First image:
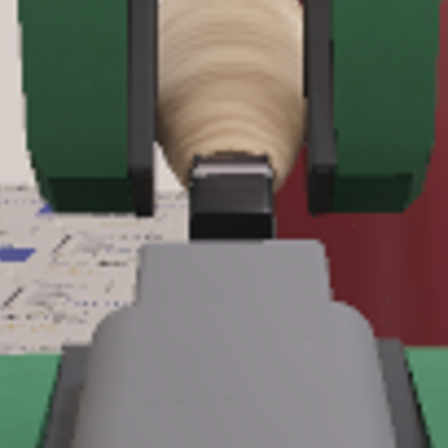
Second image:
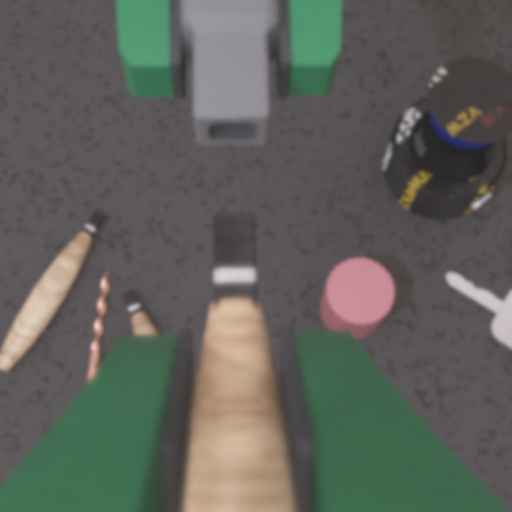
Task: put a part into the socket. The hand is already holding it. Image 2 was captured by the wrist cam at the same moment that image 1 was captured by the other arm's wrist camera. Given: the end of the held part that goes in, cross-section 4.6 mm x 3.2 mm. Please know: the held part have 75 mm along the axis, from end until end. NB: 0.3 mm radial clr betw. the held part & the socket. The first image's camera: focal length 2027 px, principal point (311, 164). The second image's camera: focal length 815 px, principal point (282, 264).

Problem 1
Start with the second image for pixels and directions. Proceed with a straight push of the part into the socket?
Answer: Yes. It's lined up and straight, so slide it straight in.
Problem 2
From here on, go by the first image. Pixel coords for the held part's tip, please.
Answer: (232, 238)
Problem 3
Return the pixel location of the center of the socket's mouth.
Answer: (232, 311)
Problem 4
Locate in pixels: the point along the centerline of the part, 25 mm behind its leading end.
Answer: (230, 117)
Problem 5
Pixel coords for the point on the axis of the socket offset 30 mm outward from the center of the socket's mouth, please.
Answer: (231, 142)
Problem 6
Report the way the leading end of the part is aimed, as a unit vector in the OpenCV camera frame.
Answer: [0.04, 0.28, -0.96]
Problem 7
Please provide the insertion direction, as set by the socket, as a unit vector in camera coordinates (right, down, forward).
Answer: [0.04, 0.28, -0.96]
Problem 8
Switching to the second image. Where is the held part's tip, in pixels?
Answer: (234, 218)
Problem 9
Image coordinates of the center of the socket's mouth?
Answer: (232, 131)
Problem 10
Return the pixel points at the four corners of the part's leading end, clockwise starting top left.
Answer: (213, 212), (254, 212), (254, 223), (213, 224)
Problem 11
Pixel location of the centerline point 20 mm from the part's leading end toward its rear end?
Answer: (237, 393)
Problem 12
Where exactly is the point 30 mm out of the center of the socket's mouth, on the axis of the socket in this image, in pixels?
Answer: (237, 383)
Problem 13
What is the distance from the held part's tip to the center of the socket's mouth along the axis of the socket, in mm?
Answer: 11.1
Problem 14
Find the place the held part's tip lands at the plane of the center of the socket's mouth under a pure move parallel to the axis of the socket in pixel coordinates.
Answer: (232, 131)
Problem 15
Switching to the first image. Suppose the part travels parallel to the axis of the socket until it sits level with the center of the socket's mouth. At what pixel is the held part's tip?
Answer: (232, 311)
